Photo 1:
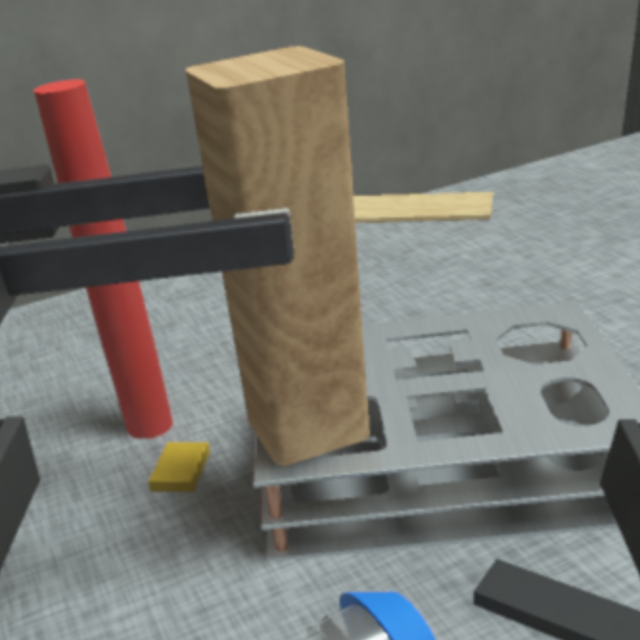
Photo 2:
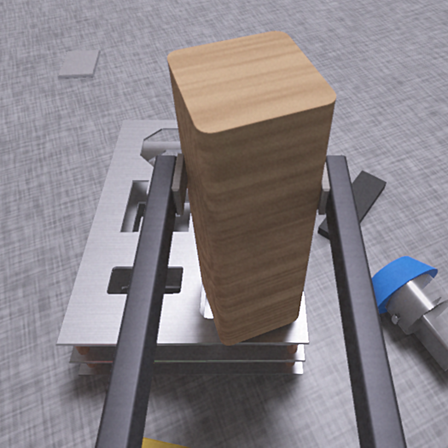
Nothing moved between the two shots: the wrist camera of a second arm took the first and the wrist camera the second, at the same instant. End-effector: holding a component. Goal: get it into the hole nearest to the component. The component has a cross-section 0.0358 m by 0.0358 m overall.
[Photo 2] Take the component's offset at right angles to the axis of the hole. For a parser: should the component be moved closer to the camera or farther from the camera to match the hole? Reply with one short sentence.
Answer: It should be moved farther from the camera.
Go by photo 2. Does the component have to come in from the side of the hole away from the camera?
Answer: No
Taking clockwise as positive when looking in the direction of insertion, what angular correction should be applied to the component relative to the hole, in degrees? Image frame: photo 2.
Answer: 20°
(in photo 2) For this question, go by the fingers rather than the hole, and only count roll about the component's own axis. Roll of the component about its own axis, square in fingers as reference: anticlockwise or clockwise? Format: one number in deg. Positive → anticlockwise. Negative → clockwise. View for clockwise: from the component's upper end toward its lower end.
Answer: 20
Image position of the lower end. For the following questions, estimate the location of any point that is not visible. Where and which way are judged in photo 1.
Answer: (307, 426)
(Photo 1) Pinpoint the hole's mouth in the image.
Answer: (333, 426)
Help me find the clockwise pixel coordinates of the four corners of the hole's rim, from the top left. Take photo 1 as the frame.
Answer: (283, 405), (377, 394), (388, 450), (285, 461)
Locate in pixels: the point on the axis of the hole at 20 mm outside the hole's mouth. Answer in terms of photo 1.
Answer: (328, 379)
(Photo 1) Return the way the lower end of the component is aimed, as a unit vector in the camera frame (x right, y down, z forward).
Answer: [0.11, 0.80, 0.59]
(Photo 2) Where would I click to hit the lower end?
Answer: (248, 295)
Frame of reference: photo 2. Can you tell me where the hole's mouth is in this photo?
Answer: (241, 279)
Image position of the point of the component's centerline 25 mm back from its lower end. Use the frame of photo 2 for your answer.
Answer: (248, 265)
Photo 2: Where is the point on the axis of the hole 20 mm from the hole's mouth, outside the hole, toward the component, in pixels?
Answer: (240, 256)
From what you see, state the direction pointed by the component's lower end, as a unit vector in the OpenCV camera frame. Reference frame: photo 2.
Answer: [0.00, 0.72, 0.70]
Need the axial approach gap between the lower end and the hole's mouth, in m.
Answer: 0.0035
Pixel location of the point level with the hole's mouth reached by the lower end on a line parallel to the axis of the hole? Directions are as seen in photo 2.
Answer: (248, 298)
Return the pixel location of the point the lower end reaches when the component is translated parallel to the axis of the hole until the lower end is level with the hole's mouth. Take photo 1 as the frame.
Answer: (308, 434)
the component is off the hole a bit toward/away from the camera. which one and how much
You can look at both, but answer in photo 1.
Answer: toward, 3.4 mm
